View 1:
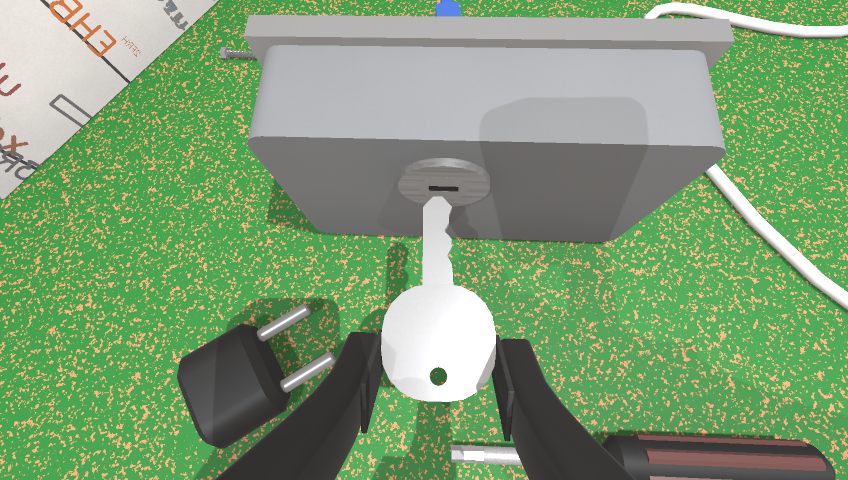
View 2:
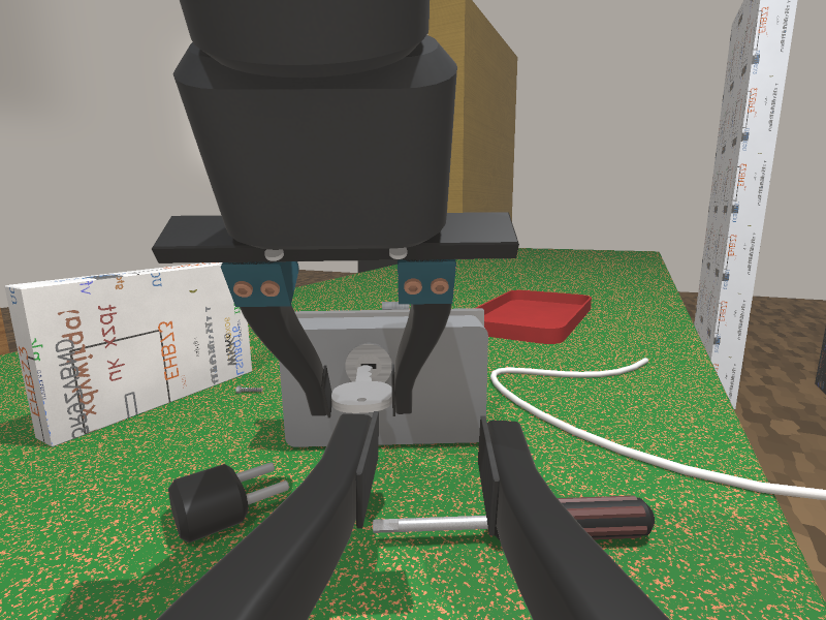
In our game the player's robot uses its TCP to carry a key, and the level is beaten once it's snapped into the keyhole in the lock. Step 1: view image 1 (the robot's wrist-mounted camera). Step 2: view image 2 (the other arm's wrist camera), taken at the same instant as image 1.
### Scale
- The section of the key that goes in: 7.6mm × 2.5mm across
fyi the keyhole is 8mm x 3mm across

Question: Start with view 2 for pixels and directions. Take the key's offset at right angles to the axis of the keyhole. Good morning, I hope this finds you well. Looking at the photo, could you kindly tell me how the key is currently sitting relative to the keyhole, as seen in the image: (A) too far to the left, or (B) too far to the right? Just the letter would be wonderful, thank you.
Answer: A
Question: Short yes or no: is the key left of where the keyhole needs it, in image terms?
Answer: Yes
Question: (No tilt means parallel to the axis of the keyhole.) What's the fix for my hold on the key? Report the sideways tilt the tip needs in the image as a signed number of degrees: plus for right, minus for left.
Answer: 2°
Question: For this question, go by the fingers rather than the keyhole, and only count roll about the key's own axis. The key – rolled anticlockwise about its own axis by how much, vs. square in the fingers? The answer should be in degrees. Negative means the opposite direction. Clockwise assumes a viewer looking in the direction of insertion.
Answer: 0
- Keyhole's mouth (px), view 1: [443, 188]
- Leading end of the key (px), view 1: [437, 198]
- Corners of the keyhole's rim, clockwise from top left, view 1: [428, 185], [458, 186], [458, 191], [428, 190]
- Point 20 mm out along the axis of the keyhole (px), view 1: [441, 260]
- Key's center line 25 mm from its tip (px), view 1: [438, 291]
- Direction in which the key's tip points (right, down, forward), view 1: [0.01, -0.95, 0.32]
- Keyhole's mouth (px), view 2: [368, 366]
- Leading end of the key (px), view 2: [365, 367]
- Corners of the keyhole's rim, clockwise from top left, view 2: [360, 363], [376, 363], [376, 368], [361, 369]
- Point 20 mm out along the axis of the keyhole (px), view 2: [365, 380]
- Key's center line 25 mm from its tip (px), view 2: [363, 385]
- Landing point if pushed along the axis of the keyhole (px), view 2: [365, 365]
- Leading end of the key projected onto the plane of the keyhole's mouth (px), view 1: [438, 187]
